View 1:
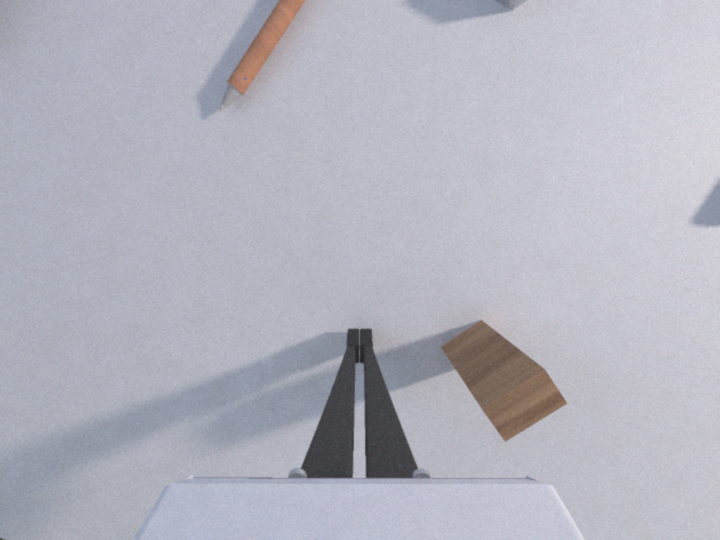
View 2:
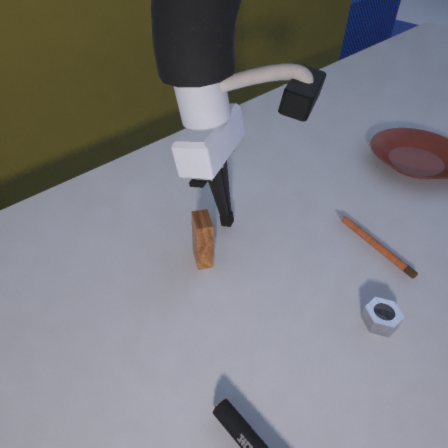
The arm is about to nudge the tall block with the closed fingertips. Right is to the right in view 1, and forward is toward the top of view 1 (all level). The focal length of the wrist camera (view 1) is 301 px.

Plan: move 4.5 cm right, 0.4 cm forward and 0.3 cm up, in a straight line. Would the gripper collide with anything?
Yes.

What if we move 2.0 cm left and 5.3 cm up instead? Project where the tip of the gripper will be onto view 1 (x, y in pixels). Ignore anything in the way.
(310, 386)

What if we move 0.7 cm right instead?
(370, 337)

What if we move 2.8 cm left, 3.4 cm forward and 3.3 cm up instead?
(298, 293)

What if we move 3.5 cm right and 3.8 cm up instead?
(436, 368)
